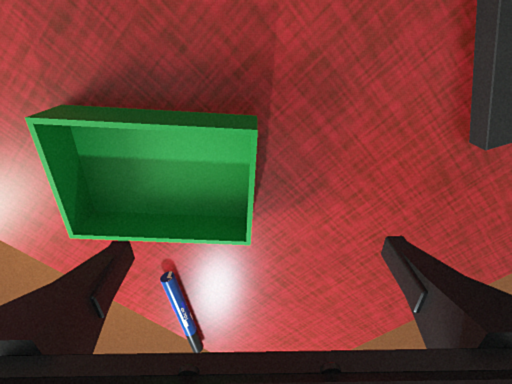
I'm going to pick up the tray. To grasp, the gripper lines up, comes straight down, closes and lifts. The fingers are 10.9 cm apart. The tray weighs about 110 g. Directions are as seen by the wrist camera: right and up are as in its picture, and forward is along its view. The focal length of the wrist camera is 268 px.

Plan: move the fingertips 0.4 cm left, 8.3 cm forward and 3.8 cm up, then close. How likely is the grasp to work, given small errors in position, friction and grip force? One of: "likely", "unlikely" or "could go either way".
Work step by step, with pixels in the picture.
Open fingertips: (178, 174) and (324, 172)
Their height above the table: 4.2 cm
Way in: clear.
Between the pads: nothing. They close 0.2 cm short of it.
Answer: unlikely

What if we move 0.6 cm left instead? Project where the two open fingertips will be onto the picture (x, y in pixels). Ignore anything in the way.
(120, 249) and (369, 245)

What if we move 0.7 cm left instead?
(116, 249) and (365, 245)
